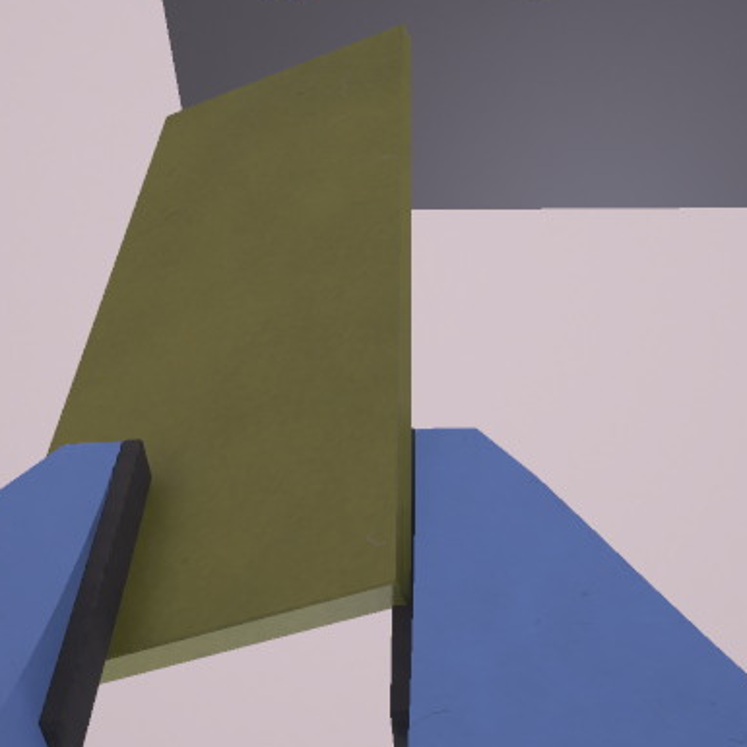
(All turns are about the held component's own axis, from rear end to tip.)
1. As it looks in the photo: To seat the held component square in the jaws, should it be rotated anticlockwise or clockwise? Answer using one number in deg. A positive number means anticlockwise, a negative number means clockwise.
-19
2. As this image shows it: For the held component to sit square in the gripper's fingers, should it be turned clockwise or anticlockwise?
clockwise
